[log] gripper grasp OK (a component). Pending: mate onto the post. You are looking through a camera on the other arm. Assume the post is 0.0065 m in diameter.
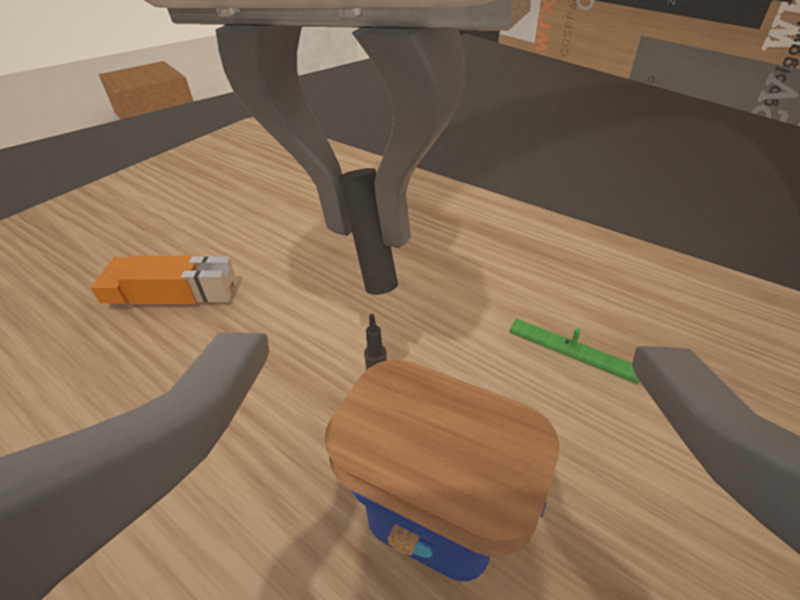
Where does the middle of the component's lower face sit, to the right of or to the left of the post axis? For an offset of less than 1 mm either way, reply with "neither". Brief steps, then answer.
Lower end at (381, 287), post at (371, 315)
Gap along the axis ≈ 15.7 mm
Pushed straight on, it lands at (384, 319)
Its miss has a component of 11.9 px to the right
Scale that way ≈ 2.71 px/mm
Offset = 11.9 / 2.71 = 4.4 mm
=> Right

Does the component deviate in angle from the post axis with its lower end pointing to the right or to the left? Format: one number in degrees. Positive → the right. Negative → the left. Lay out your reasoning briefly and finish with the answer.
Lower end at (381, 287)
30 mm back along its center line: (363, 203)
If it were straight, that would be at (376, 212)
The difference has a component of 12.0 px to the left
At about 3.23 px/mm, that's 12.0 / 3.23 = 3.7 mm
Its top leans asin(3.7 / 30) = 7° that way, so its lower end points to the right
=> +7

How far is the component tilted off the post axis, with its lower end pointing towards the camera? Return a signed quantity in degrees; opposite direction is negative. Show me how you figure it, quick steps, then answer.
If it were straight, the component would be seen about 49° from end-on
It's seen about 66° from end-on
Its top leans 66 - 49 = 17° further from the camera, so its lower end points nearer to the camera
=> +17

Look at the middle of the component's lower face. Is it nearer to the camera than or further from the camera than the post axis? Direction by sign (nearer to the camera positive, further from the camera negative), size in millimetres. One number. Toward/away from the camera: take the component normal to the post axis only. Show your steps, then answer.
Lower end at (381, 287), post at (371, 315)
Gap along the axis ≈ 15.7 mm
Pushed straight on, it lands at (384, 319)
Its miss has a component of 5.7 px nearer to the camera
Scale that way ≈ 1.89 px/mm
Offset = 5.7 / 1.89 = 3.0 mm
=> +3.0
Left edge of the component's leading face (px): (365, 290)
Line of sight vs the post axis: 46 degrees
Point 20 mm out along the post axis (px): (367, 273)
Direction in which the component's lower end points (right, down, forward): [0.17, 0.88, 0.43]
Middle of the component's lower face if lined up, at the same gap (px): (368, 282)
